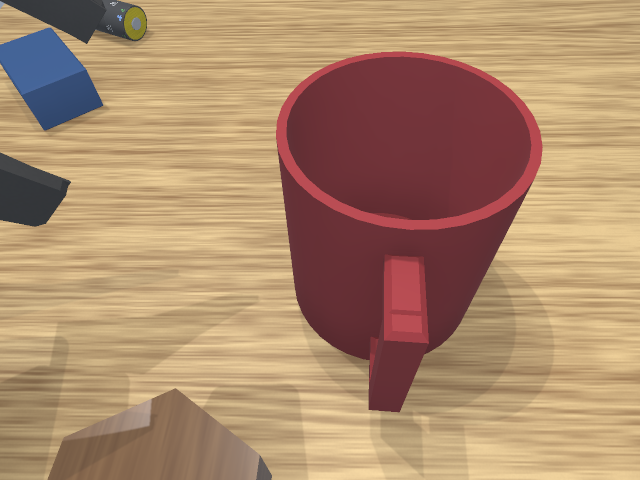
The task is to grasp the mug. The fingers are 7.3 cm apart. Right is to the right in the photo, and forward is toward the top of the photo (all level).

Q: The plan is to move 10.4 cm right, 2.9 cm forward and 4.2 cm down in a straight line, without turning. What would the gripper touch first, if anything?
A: The mug
